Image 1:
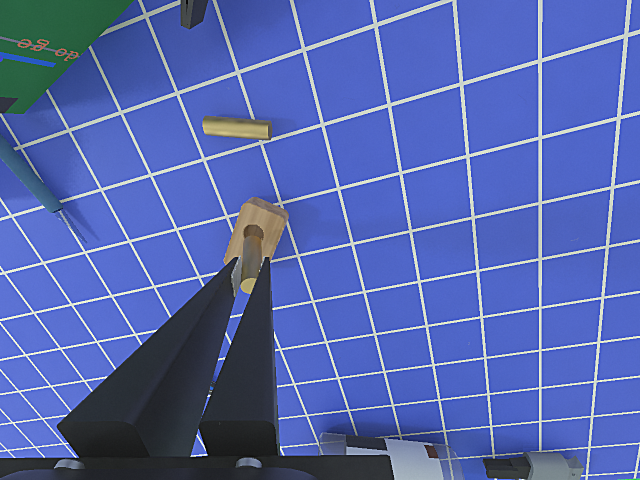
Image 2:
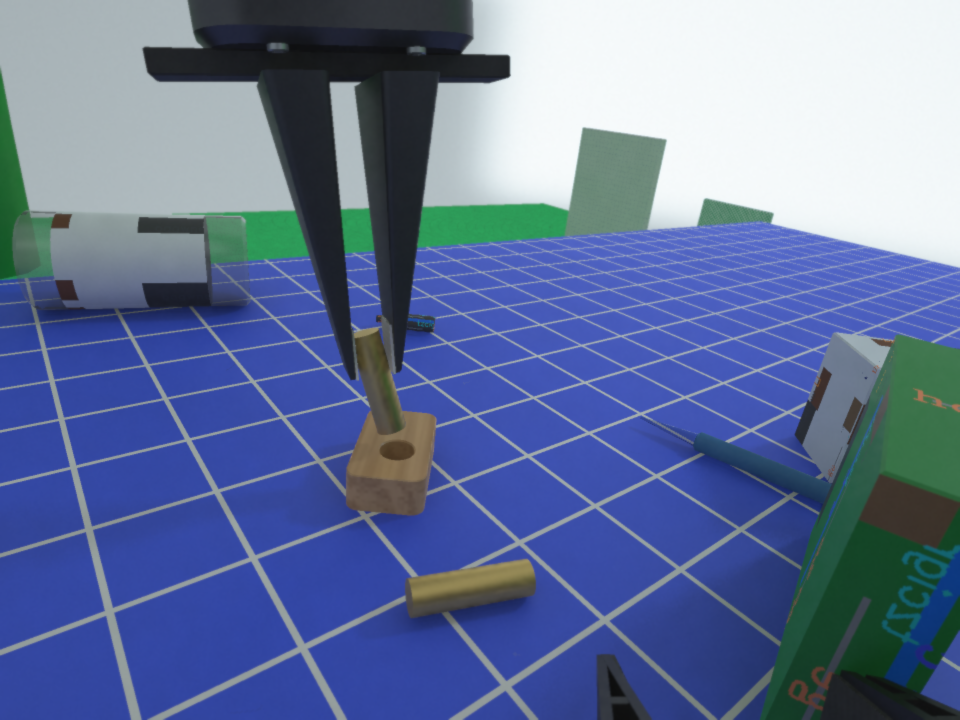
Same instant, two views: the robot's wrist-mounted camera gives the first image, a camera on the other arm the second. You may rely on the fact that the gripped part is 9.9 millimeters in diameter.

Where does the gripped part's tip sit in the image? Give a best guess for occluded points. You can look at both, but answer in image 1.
[252, 242]

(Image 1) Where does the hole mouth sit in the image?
[253, 234]

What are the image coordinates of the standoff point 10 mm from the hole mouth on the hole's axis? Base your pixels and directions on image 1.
[247, 241]

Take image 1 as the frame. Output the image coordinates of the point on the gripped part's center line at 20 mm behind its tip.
[252, 266]

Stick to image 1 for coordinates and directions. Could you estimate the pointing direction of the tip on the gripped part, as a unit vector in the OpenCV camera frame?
[-0.17, -0.57, 0.80]

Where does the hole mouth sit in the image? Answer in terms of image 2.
[397, 449]

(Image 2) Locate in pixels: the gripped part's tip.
[391, 428]

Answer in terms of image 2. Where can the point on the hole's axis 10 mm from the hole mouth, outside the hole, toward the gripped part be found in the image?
[398, 424]

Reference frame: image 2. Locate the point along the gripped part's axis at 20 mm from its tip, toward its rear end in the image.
[375, 373]

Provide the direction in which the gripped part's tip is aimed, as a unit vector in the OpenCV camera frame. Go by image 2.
[0.22, 0.93, 0.30]

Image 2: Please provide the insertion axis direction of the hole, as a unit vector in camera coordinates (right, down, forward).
[-0.10, 0.90, 0.41]

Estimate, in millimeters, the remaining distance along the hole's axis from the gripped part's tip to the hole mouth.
7.3 mm

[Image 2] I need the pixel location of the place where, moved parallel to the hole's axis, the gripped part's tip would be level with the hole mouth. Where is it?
[391, 446]

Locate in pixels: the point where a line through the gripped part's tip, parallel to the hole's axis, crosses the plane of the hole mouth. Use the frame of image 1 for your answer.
[256, 238]

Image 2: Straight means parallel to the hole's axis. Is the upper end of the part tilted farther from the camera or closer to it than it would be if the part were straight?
farther

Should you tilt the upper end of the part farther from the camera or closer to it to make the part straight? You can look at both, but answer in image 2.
closer

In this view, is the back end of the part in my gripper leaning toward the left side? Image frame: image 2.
Yes

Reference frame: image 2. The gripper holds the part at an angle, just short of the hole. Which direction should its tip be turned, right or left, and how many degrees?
Left, 18 degrees

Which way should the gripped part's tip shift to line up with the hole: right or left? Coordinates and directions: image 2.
right

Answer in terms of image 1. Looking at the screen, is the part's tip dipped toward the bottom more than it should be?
No

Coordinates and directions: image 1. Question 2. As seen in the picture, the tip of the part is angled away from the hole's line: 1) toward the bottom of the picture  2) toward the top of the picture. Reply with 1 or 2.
2

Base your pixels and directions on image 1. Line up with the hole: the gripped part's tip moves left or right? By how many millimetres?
1.5 mm left

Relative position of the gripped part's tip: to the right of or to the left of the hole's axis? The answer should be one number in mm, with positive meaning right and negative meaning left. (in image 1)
1.5
